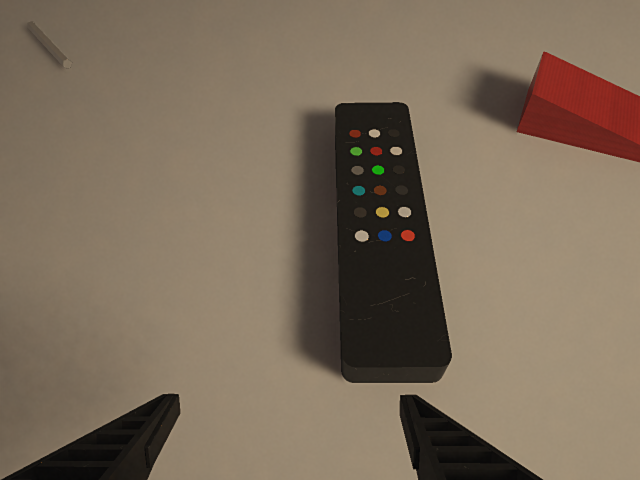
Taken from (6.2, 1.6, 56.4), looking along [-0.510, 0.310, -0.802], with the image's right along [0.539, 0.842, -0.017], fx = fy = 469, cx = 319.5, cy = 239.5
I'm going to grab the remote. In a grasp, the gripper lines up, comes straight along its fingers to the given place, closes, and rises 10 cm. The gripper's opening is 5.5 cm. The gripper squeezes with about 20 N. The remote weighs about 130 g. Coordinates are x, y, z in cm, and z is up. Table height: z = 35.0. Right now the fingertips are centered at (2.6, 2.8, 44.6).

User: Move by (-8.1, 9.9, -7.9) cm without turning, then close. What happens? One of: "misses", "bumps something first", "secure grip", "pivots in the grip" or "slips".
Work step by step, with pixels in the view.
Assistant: Open fingertips: (331, 222) and (433, 221)
Their height above the table: 1.7 cm
Way in: clear.
The fingers overlap it by 0.7 cm from their tips.
Width at the pads: 4.7 cm
Once gripped, the pads press on it head-on.
Weight: about 130 g
Center of mass: (380, 218)
The pads can hold that.
Answer: secure grip
